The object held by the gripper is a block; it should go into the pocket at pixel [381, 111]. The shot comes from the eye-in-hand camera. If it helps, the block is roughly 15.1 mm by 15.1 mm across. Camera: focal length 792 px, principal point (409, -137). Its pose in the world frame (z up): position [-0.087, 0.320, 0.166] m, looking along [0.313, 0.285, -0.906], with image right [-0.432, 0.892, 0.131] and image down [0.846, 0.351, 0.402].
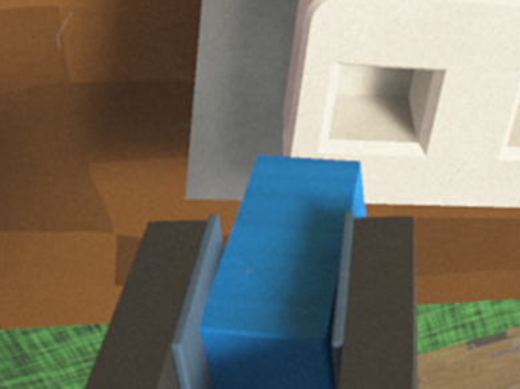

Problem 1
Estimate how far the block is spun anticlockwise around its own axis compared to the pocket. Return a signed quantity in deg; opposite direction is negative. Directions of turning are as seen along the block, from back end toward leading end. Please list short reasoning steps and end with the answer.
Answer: Across its leading end, its midline runs from (264, 188) to (364, 195)
Matched to the pocket, that would run from (264, 181) to (364, 202)
So it's rolled about 12° anticlockwise
So: 12

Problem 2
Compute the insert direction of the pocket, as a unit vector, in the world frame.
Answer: [0.00, 0.00, -1.00]

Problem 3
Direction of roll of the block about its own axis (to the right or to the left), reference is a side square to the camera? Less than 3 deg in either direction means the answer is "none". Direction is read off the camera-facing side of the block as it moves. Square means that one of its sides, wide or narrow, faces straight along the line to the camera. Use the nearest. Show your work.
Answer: Across its leading end, its midline runs from (264, 188) to (364, 195)
Square to the camera, that would run from (264, 179) to (363, 204)
So it's rolled about 15° to the left
So: Left

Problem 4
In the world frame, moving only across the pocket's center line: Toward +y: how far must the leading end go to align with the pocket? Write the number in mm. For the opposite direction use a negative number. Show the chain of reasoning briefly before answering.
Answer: Move to the right ≈ 11.8 mm, along [-0.47, 0.88, 0.00]
Move away from the viewer ≈ 6.2 mm, along [0.88, 0.47, 0.00]
y: 11.8 × 0.88 + 6.2 × 0.47 = 13.3 mm
So: 13.3

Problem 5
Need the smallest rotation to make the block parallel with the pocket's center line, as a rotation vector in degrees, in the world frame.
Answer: [-10, -10, 0]

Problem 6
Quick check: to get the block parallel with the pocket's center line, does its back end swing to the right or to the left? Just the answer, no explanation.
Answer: Right

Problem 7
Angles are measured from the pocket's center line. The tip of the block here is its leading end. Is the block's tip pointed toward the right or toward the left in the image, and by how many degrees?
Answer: Toward the right, 14°

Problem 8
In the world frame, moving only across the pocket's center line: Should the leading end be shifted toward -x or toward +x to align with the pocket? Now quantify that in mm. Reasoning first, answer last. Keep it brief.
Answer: Move to the right ≈ 11.8 mm, along [-0.47, 0.88, 0.00]
Move away from the viewer ≈ 6.2 mm, along [0.88, 0.47, 0.00]
x: 11.8 × -0.47 + 6.2 × 0.88 = -0.1 mm
So: 0.1 mm -x

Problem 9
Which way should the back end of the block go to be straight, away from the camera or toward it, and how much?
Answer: Toward the camera, 4 degrees.

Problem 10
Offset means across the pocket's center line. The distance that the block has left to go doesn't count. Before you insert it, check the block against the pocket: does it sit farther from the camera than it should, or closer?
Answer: Closer

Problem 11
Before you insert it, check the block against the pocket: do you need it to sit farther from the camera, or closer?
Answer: Farther

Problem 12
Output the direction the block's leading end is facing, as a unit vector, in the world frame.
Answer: [-0.17, 0.18, -0.97]
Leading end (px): (314, 192)
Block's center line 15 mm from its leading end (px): (290, 287)
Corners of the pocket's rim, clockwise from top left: (341, 70), (435, 76), (418, 149), (328, 146)
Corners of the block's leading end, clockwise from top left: (258, 153), (361, 159), (367, 229), (270, 222)
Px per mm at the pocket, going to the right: 5.6
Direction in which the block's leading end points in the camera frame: [0.11, -0.47, 0.88]

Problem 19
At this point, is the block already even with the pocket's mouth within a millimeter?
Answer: No
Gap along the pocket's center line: 22.4 mm
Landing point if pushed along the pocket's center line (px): (311, 91)
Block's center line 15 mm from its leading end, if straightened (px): (316, 281)
